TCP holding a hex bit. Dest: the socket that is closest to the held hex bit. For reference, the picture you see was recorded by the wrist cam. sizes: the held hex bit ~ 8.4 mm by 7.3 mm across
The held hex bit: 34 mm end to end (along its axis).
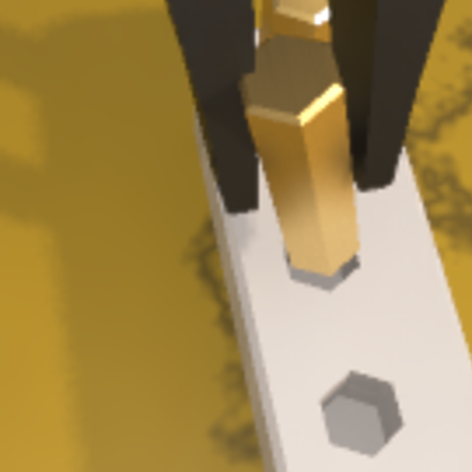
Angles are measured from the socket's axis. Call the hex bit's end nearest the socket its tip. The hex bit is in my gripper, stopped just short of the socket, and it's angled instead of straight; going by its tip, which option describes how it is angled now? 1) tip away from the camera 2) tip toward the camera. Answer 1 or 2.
1

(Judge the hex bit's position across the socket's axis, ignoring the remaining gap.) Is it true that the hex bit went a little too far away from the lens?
No

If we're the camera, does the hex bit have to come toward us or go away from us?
away from us

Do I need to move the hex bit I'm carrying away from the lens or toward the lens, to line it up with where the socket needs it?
I need to move it away from the lens.

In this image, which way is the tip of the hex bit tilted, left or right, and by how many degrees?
Right, 10 degrees

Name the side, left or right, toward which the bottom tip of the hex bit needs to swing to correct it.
left
